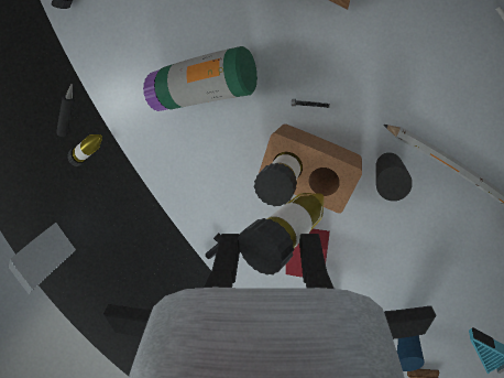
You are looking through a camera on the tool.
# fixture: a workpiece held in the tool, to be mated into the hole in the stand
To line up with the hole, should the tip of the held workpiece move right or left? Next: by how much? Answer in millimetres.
0.5 mm left

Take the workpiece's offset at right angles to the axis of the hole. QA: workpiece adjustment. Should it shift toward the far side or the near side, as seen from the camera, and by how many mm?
Far side, 1.4 mm

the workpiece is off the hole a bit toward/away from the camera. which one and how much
toward, 1.4 mm

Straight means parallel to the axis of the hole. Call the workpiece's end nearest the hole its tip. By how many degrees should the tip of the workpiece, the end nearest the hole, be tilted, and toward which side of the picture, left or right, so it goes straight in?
17° to the left

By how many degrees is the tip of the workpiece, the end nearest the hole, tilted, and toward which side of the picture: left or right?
17° to the right

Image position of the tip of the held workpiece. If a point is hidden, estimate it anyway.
x=320, y=197

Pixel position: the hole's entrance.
x=324, y=182

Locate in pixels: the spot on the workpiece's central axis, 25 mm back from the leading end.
x=302, y=213

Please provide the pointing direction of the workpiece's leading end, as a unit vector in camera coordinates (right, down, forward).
[0.55, -0.42, 0.73]

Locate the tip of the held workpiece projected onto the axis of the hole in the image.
x=319, y=198

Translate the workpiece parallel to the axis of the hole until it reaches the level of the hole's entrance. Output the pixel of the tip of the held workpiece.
x=325, y=180
